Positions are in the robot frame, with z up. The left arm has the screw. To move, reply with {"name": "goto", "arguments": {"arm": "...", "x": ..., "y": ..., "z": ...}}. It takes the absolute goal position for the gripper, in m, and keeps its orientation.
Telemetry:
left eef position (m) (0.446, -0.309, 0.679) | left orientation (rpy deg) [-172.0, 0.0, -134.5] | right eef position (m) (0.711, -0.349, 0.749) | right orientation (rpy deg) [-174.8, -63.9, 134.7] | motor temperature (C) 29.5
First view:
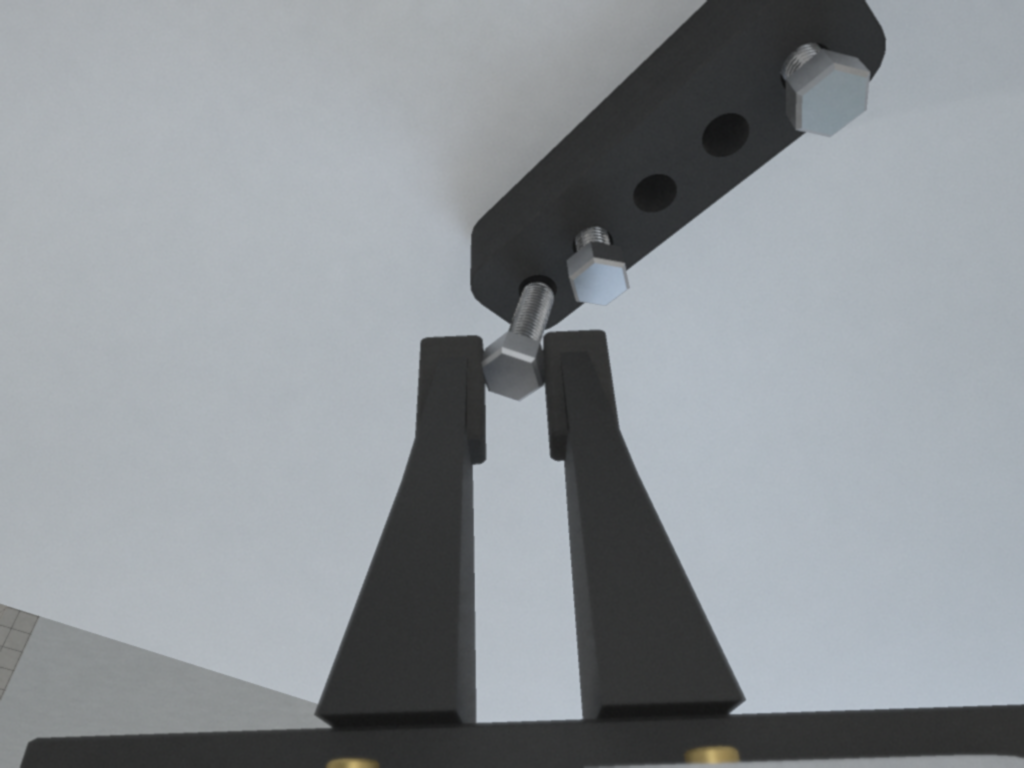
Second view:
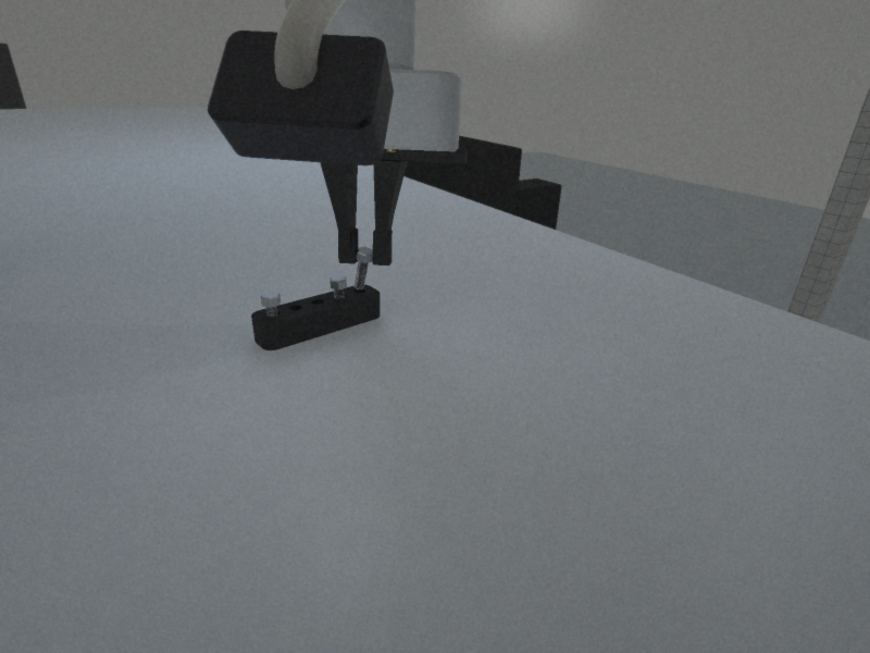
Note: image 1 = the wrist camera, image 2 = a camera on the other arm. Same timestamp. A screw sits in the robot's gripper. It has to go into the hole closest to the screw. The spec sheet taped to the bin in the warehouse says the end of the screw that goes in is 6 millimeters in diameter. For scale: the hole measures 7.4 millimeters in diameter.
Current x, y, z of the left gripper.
(0.446, -0.309, 0.679)
